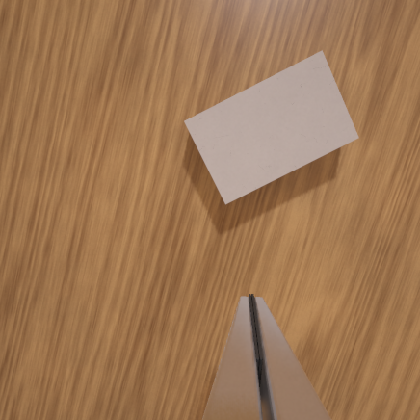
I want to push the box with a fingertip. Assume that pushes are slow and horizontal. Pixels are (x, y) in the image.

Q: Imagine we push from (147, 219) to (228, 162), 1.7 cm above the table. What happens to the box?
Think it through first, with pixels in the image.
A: In the image, it goes mostly right.
The center of mass is at (269, 132).
The push's line passes through the center of mass.
Pushing right, through the center of mass, slides it with almost no turn.
Answer: It slides along with almost no turn.
